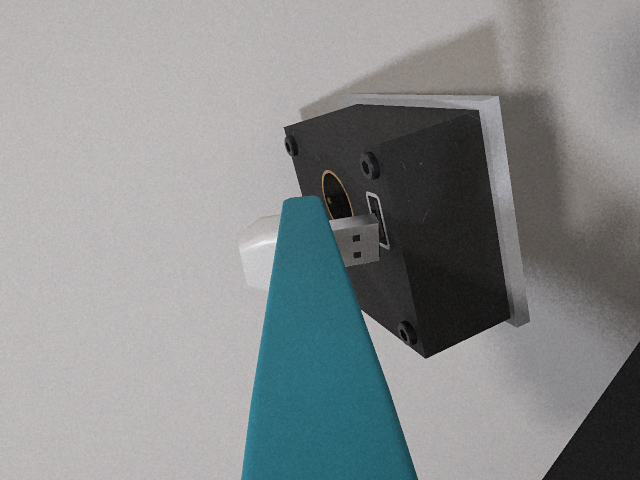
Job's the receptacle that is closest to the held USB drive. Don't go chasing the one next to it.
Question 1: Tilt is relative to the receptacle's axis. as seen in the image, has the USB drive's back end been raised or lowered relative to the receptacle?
it's been raised.

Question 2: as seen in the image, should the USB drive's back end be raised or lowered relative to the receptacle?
it should be lowered.

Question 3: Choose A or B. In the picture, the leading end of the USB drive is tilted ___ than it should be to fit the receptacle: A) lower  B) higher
A

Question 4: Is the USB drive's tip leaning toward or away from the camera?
It's leaning toward the camera.

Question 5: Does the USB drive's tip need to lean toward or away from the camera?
It needs to lean away from the camera.

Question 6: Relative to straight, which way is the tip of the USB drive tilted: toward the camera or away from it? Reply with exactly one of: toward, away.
toward

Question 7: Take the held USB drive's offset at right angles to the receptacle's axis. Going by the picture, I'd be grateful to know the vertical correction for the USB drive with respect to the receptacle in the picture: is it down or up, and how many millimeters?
Up, 3.7 mm

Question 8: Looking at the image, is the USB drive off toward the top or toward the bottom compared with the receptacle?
It's off toward the bottom of the image.

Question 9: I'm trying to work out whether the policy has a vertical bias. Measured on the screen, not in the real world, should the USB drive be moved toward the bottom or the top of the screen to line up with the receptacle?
Top
